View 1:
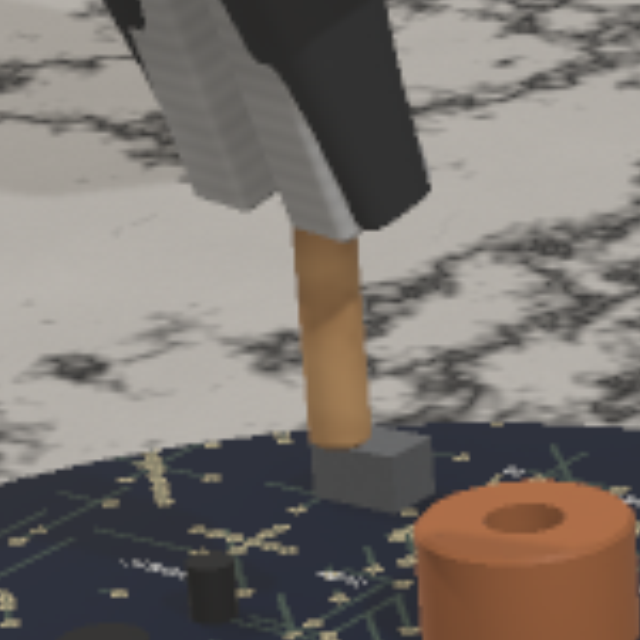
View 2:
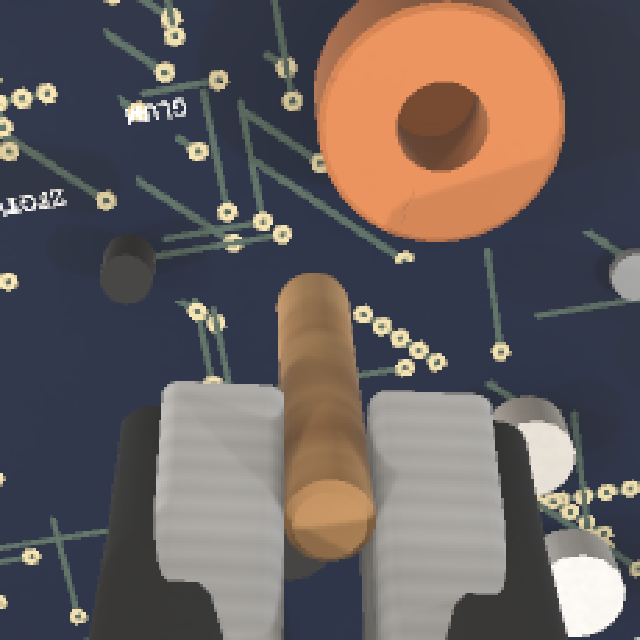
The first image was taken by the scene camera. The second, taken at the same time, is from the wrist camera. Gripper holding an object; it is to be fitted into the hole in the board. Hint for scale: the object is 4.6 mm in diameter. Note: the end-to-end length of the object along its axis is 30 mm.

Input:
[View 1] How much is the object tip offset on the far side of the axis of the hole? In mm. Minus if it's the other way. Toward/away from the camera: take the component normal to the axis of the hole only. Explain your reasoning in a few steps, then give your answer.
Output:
View 1: leading end at [341, 441], hole at [524, 518]
View 2: leading end at [312, 303], hole at [442, 127]
Let g be the gap along the axis, d the offset away from view 1's camera, and s the offset to the right in view 1
s ≈ -13.0 mm
In view 1 it looks 6.4 mm out along the axis: 0.93 g + 0.36 d + 0.01 s = 6.4
In view 2 it looks 7.9 mm out along the axis: 0.29 g - 0.84 d - 0.45 s = 7.9
Solving: g = 7.0 mm, d = 0.0 mm
Answer: 0.0
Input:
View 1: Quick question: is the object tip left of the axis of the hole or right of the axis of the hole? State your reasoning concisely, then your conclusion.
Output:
Leading end at [341, 441], hole at [524, 518]
Gap along the axis ≈ 7.0 mm
Pushed straight in, it lands at [348, 530]
Its miss has a component of 176.7 px left
Scale that way ≈ 13.62 px/mm
Offset = 176.7 / 13.62 = 13.0 mm
Answer: Left
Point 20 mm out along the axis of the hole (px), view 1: [508, 259]
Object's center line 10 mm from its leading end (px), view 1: [330, 310]
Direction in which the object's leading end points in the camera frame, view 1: [0.03, 0.91, 0.40]
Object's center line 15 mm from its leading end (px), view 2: [320, 400]
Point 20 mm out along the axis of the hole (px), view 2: [476, 227]
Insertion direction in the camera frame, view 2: [0.00, -0.41, 0.91]
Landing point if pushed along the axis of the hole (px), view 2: [309, 265]
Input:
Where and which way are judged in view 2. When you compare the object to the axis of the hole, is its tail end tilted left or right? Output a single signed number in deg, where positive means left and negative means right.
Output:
0
